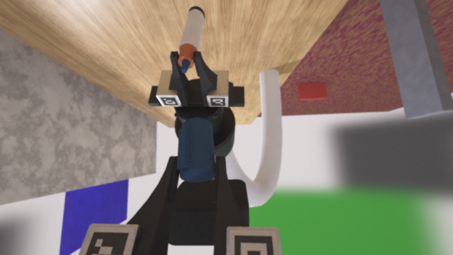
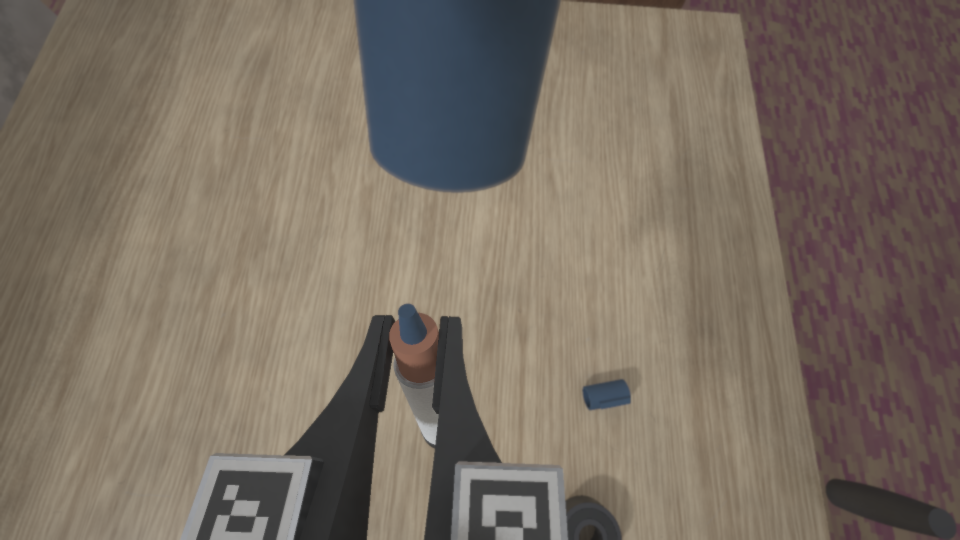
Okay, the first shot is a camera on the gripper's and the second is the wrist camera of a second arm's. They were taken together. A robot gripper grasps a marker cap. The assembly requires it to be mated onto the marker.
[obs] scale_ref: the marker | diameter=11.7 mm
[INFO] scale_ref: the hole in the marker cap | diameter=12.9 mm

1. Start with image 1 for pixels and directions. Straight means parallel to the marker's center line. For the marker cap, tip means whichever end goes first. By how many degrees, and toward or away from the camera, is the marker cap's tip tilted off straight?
5 degrees, away from the camera.

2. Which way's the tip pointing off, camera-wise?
Away from the camera.

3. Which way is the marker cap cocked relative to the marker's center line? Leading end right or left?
Left

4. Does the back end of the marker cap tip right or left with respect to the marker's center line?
Right

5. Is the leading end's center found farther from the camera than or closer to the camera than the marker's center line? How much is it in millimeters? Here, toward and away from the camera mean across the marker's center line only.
Farther, 1.3 mm

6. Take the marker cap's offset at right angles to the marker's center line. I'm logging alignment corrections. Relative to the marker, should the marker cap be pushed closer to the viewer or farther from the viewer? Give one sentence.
It should be pushed closer to the viewer.

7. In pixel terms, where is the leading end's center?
(197, 126)

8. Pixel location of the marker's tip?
(184, 71)

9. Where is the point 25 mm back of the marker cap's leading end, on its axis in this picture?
(198, 168)

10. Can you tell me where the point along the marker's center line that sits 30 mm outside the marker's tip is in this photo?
(176, 106)

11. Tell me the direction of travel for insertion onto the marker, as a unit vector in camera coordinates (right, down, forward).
[0.02, -0.84, 0.54]

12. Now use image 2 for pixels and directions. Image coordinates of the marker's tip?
(406, 310)

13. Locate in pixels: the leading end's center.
(449, 147)

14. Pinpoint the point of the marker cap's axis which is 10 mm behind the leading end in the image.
(455, 46)

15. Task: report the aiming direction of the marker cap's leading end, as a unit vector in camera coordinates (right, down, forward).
[-0.11, 0.67, 0.73]

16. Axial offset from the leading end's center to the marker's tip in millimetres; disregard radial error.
40.1 mm

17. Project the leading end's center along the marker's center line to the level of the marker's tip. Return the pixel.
(467, 334)

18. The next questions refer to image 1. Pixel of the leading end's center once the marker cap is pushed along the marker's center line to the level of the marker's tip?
(203, 77)
